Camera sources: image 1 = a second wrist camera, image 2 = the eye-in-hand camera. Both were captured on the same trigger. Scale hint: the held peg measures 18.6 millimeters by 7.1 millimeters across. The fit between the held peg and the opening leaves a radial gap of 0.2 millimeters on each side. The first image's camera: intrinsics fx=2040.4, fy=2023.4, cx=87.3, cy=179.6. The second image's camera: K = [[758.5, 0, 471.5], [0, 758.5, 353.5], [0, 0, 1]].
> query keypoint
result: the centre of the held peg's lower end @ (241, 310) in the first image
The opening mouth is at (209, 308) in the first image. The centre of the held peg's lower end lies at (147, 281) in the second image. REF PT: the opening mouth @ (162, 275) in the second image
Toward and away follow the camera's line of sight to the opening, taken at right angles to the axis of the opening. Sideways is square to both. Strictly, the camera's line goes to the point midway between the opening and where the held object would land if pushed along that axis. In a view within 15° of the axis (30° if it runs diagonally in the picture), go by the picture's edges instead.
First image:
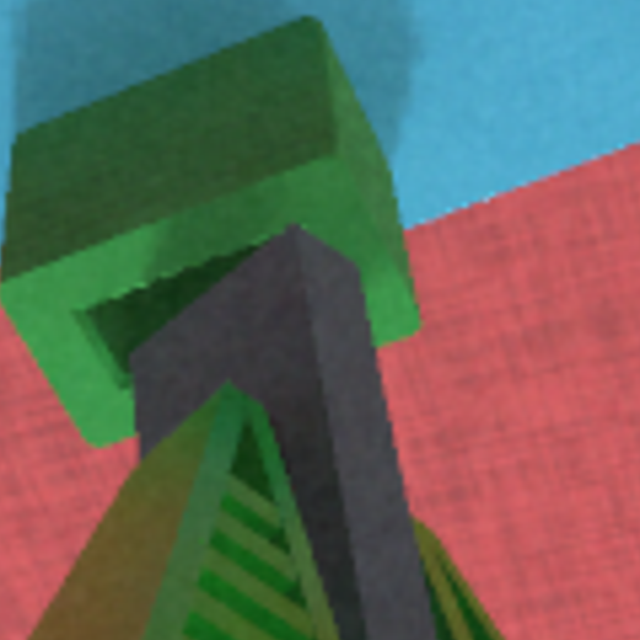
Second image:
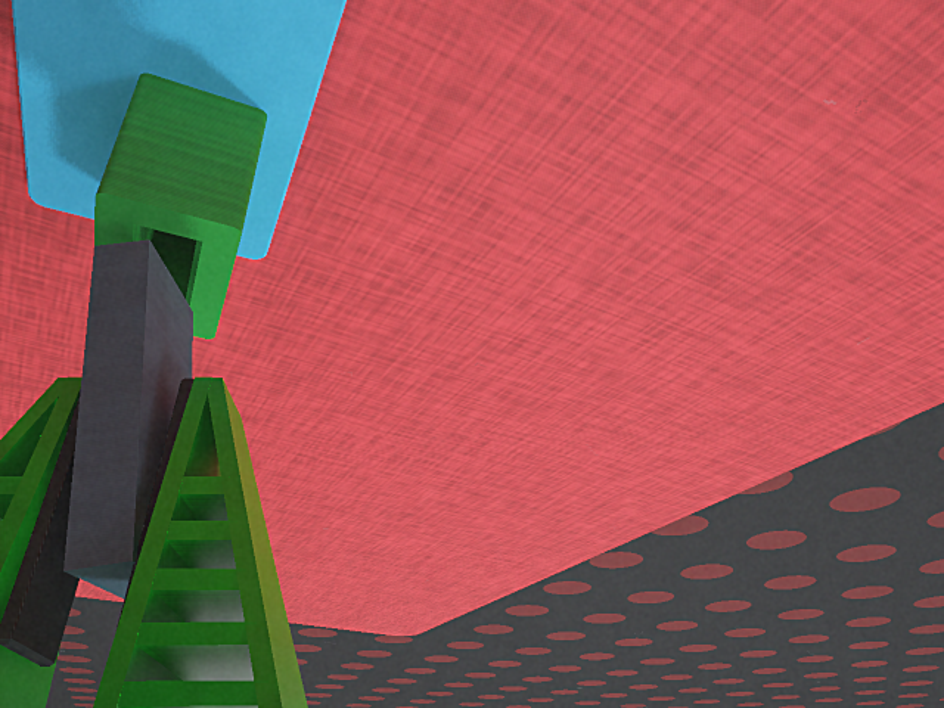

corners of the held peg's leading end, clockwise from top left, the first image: (129, 354), (293, 221), (357, 264), (194, 392)
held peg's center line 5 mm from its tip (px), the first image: (248, 355)
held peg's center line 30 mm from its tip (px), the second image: (137, 481)
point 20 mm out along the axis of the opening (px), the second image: (129, 391)
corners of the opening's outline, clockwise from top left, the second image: (139, 229), (195, 243), (182, 315), (132, 303)
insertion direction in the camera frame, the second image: [0.00, -0.84, 0.54]
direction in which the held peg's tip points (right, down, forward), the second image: [-0.15, -0.87, 0.46]
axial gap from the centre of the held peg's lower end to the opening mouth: 4.0 mm
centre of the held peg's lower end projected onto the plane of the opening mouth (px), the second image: (154, 259)
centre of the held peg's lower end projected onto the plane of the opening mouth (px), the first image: (239, 281)

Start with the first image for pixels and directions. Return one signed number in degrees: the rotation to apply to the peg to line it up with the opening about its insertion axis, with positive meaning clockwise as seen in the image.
23.0

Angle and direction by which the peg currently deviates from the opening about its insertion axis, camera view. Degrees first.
23.0° counterclockwise

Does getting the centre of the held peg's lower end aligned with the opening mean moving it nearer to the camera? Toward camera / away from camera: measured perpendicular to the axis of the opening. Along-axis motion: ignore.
no

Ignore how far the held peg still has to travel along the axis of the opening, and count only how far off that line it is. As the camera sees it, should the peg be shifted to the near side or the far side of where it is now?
the far side

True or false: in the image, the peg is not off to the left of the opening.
True

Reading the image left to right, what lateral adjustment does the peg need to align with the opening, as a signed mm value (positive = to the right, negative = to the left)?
-2.6 mm

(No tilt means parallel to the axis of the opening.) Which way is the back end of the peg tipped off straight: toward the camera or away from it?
The back end is tipped away from the camera.

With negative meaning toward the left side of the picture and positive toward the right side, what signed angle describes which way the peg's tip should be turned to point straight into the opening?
+3.0°
